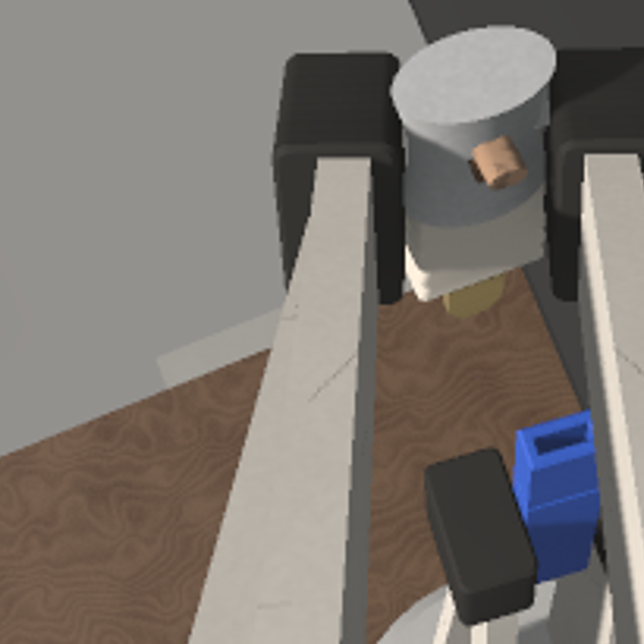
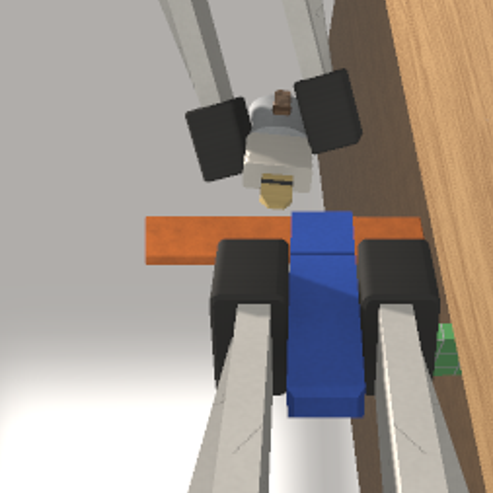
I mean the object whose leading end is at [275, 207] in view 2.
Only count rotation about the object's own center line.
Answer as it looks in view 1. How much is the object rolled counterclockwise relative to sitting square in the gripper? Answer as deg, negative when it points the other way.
22
